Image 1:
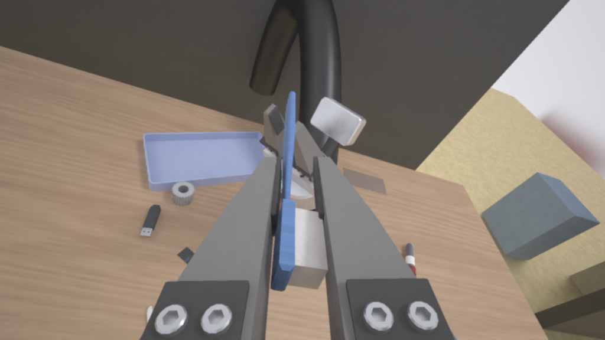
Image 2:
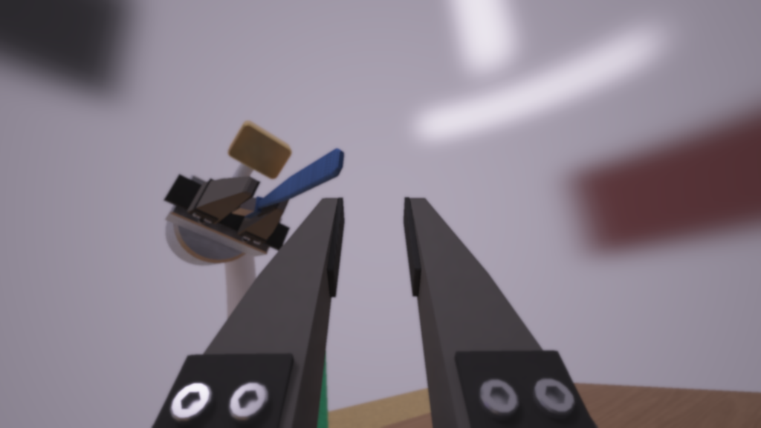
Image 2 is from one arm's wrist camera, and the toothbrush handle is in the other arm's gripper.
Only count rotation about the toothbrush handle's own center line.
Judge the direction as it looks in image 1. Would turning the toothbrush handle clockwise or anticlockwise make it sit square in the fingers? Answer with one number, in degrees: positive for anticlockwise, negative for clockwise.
14.8
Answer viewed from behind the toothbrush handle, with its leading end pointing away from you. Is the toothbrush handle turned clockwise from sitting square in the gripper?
yes
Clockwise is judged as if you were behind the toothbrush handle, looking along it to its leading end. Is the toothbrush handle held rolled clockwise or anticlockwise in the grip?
clockwise
